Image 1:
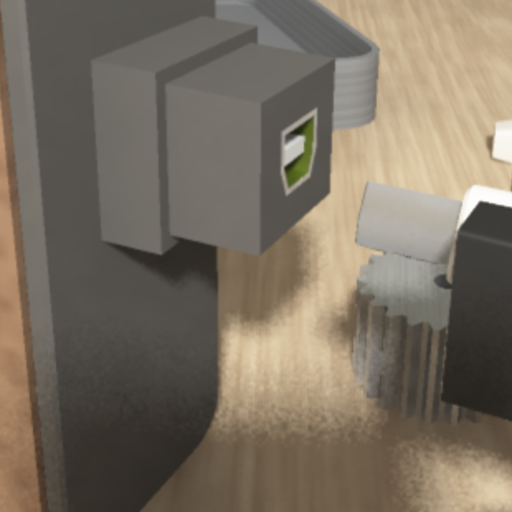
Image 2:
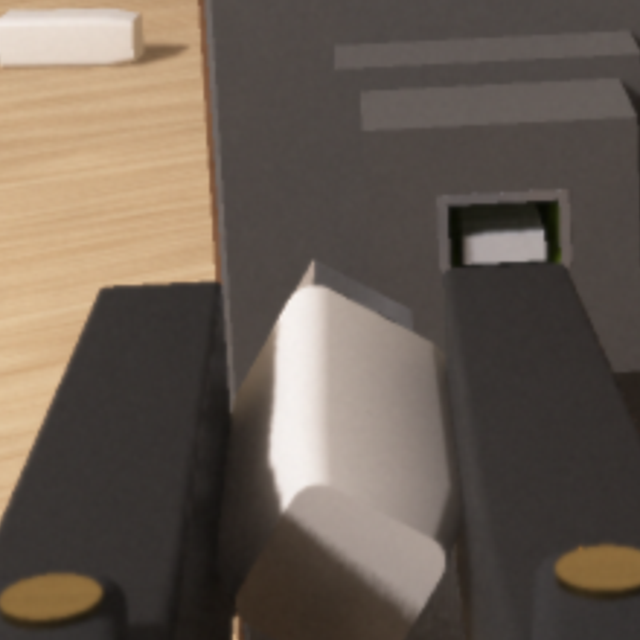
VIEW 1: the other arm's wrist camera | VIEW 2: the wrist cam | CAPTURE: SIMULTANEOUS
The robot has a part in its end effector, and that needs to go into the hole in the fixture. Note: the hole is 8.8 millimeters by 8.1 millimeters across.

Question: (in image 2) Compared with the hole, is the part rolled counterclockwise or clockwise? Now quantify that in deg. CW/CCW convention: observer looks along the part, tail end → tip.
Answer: Clockwise, 31.5°
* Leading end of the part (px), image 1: (369, 216)
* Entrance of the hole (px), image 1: (299, 153)
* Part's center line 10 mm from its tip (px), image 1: (449, 233)
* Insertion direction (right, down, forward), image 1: [-0.95, -0.19, 0.23]
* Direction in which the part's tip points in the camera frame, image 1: [-0.95, -0.19, 0.23]
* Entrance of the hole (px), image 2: (505, 251)
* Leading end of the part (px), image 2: (338, 326)
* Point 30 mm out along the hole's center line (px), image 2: (536, 386)
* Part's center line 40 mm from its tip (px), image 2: (340, 558)
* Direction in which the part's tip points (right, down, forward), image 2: [-0.01, -0.18, 0.98]
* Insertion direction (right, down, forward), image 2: [-0.01, -0.18, 0.98]
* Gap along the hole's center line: 15 mm
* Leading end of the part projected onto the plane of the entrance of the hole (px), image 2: (337, 261)
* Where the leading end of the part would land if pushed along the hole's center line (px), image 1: (250, 189)
